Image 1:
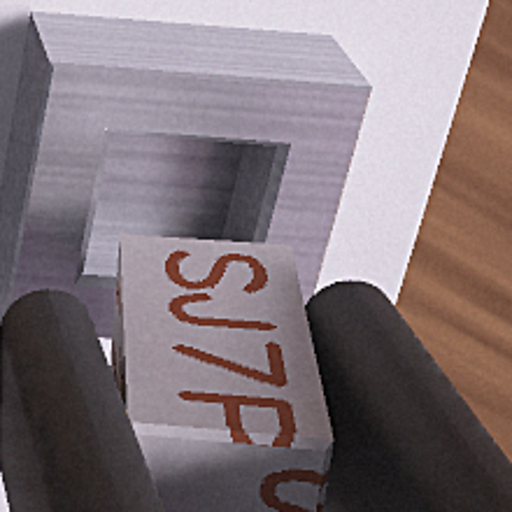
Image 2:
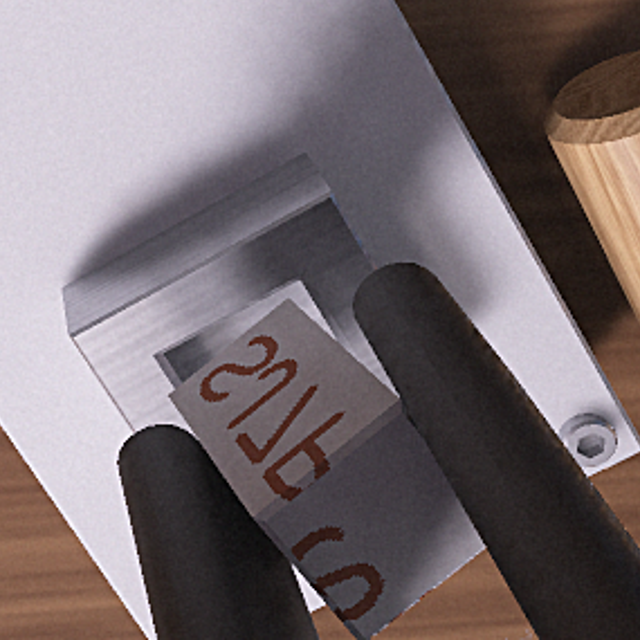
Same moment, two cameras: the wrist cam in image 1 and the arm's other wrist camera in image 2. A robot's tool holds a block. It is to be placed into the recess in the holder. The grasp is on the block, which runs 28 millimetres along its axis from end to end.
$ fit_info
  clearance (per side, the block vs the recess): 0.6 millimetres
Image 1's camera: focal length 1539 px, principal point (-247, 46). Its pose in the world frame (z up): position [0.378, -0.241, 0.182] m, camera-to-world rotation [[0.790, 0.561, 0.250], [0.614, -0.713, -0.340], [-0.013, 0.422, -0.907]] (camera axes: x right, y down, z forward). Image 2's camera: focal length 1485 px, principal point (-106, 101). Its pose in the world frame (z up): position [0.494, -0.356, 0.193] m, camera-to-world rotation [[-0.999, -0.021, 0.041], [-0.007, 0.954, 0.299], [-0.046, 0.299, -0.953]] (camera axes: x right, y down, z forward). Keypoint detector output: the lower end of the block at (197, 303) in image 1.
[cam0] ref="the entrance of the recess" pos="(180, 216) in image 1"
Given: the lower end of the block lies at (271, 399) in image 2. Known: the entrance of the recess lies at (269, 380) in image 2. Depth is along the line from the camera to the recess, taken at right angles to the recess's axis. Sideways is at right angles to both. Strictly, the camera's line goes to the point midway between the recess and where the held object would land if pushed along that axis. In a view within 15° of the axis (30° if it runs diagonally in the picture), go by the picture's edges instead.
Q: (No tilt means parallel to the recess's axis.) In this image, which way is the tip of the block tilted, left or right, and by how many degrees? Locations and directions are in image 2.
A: Left, 9 degrees

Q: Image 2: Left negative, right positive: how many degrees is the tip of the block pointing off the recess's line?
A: -9°

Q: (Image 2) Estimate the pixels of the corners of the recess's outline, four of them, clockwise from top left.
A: (164, 357), (301, 283), (375, 403), (239, 473)

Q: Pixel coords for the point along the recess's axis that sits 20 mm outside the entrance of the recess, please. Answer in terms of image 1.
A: (233, 333)

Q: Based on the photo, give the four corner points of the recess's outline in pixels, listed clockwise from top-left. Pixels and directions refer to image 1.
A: (113, 137), (280, 150), (243, 291), (84, 279)

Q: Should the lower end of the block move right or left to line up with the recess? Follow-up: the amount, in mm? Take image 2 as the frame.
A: 1 mm right

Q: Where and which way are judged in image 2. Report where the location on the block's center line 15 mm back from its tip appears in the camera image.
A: (325, 460)

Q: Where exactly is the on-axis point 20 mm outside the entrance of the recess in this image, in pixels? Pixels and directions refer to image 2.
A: (311, 481)

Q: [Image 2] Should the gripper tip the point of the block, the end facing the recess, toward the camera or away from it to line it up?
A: Toward the camera

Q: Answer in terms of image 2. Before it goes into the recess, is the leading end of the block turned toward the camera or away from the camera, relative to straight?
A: away

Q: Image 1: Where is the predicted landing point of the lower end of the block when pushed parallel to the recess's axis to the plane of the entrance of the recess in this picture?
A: (172, 247)

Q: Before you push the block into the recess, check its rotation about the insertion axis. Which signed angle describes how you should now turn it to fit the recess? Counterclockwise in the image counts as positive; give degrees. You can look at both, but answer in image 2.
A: -7°

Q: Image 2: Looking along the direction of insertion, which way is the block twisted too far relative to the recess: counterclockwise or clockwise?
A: counterclockwise

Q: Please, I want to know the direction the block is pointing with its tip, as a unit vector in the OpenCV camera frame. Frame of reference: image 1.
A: [0.19, -0.44, 0.88]

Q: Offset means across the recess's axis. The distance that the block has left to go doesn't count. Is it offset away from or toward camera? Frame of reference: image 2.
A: Toward

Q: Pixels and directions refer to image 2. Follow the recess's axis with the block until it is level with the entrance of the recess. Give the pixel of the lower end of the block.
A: (253, 353)

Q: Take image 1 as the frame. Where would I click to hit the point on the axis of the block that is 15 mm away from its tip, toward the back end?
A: (208, 404)
